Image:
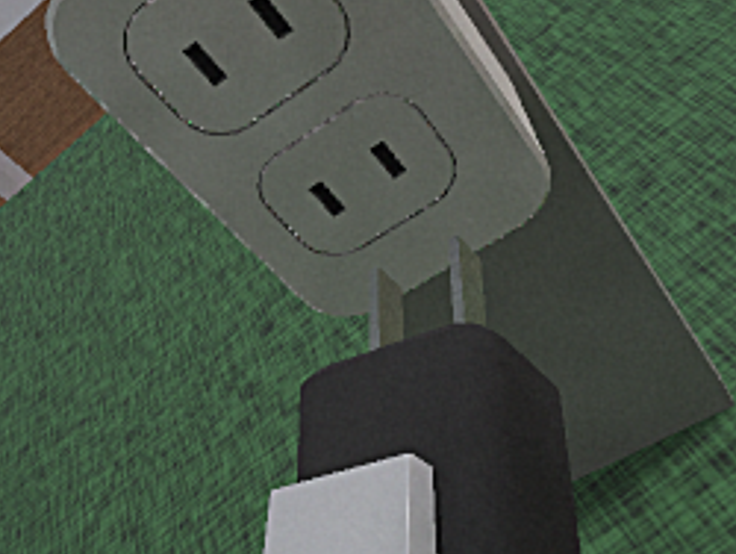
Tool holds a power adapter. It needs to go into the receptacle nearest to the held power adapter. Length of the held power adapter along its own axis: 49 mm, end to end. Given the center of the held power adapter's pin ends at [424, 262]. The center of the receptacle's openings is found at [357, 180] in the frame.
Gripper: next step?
Swing the power adapter's rear end 7.9° right and 14.7° toward the camera, pivoting on its leading end. Shift the power adapter 7.4 mm left and 6.8 mm away from the camera. Then guide it straight in.
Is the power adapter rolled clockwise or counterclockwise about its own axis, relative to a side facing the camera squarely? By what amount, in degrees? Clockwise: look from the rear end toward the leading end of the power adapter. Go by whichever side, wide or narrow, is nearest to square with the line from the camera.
Counterclockwise, 29.1°
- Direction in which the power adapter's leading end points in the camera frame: [0.00, -0.84, 0.54]
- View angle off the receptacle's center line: 34.1°
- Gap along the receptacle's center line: 33.1 mm
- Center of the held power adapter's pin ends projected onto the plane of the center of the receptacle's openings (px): [394, 137]
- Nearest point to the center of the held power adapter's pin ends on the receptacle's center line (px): [379, 308]
